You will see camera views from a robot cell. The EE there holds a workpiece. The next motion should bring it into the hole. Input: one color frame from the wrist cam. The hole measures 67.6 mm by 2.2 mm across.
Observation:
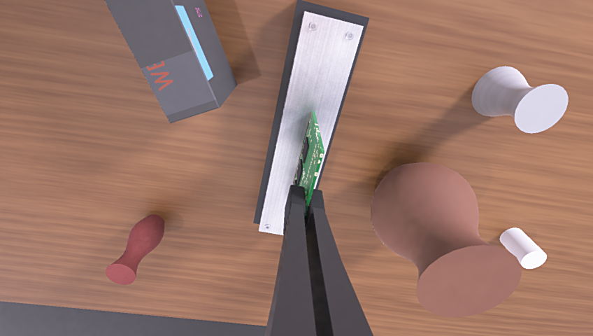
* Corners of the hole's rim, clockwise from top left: (308, 122), (311, 123), (288, 214), (285, 214)
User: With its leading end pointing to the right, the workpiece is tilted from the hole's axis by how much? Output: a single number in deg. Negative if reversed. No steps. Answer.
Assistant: -0.7
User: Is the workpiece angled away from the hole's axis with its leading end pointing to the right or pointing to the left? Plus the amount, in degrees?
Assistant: Left, 0.7 degrees
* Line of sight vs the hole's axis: 28.6 degrees
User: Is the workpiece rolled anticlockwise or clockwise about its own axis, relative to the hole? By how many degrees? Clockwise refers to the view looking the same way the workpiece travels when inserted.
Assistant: 0.0 degrees
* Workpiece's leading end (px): (300, 162)
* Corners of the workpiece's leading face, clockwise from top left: (311, 112), (314, 113), (290, 205), (288, 204)
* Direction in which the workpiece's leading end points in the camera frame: [-0.02, -0.47, 0.88]
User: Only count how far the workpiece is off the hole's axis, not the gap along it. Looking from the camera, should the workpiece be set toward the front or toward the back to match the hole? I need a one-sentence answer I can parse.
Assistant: It should be set toward the back.
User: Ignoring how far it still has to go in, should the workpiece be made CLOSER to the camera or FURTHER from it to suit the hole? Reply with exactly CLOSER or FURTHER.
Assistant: FURTHER
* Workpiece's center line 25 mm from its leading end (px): (301, 183)
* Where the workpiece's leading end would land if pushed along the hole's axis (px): (300, 162)
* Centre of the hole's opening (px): (297, 172)
